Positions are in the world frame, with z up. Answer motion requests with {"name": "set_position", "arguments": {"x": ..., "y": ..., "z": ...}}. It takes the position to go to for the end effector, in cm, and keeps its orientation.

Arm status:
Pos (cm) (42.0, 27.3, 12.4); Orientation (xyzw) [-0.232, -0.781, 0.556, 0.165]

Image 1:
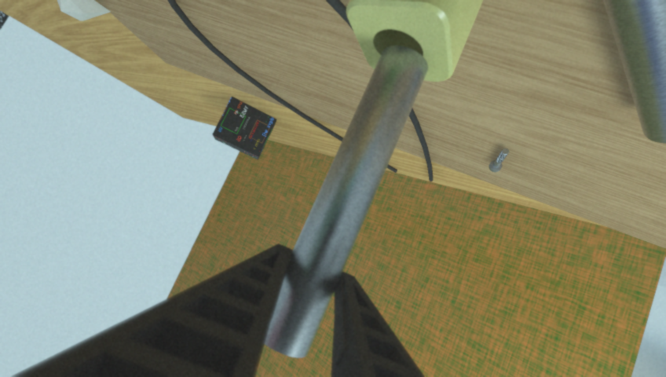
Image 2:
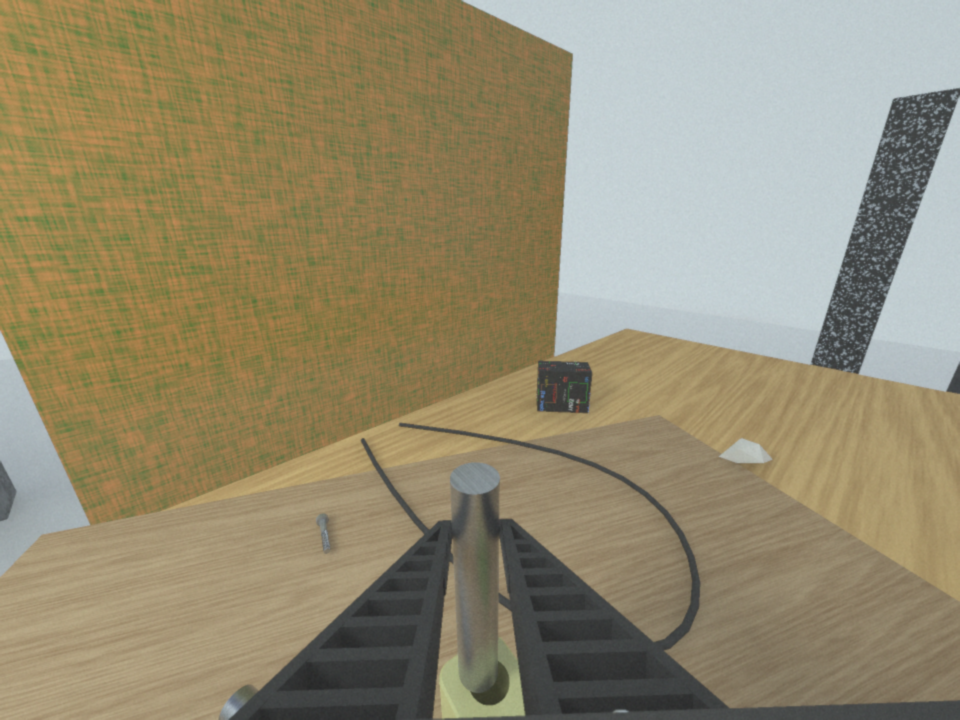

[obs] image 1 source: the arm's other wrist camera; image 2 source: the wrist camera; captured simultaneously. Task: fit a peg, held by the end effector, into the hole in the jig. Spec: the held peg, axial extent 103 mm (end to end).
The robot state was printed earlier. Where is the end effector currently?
(42.0, 27.3, 12.4)
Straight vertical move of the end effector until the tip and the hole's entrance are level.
{"name": "set_position", "arguments": {"x": 42.0, "y": 27.3, "z": 12.3}}
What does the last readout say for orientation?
[-0.232, -0.781, 0.556, 0.165]
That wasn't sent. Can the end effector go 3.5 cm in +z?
{"name": "set_position", "arguments": {"x": 42.0, "y": 27.3, "z": 15.9}}
